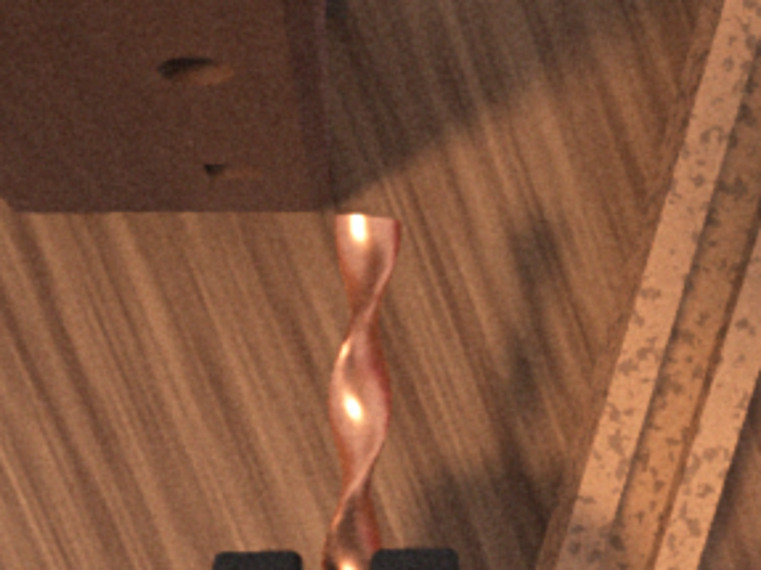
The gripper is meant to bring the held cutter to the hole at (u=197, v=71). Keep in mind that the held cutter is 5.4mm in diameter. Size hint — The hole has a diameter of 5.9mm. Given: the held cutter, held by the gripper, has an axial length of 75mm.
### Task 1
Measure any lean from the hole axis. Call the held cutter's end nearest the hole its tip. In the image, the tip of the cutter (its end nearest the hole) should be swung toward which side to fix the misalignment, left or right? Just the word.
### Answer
left
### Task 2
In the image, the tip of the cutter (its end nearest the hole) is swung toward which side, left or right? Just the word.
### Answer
right
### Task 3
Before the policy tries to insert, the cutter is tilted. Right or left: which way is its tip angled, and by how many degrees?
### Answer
Right, 4 degrees
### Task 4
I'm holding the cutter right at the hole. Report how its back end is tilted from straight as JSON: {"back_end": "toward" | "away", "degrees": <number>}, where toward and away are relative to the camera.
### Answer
{"back_end": "away", "degrees": 5}
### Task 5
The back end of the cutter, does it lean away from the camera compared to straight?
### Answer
Yes
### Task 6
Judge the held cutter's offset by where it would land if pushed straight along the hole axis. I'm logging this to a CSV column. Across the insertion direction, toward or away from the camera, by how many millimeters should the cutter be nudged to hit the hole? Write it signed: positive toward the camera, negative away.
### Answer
2.7
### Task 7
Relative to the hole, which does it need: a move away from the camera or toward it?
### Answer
toward
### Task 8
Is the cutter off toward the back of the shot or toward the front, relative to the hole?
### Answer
Toward the back
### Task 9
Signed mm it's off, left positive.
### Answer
-13.0 mm
